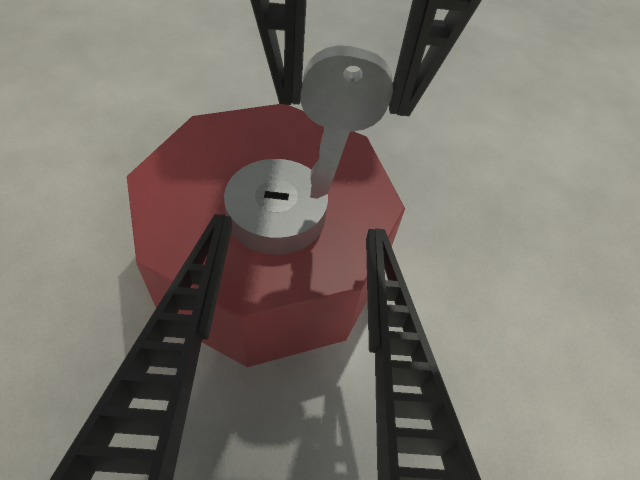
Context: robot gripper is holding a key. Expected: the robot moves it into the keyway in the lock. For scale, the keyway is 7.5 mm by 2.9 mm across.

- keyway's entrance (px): (276, 195)
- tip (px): (313, 194)
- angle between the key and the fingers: 8°
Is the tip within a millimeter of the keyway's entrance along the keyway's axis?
no
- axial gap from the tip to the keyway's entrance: 8.1 mm
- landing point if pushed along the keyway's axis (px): (312, 212)
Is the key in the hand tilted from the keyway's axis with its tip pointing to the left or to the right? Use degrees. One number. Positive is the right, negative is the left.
-7
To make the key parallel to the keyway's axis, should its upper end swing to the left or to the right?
left
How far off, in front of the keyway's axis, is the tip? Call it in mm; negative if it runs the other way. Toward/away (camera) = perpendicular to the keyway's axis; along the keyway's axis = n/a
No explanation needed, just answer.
5.9
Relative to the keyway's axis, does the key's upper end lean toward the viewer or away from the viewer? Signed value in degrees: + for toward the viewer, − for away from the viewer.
2
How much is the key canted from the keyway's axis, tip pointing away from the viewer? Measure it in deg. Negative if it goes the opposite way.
2
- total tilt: 8°
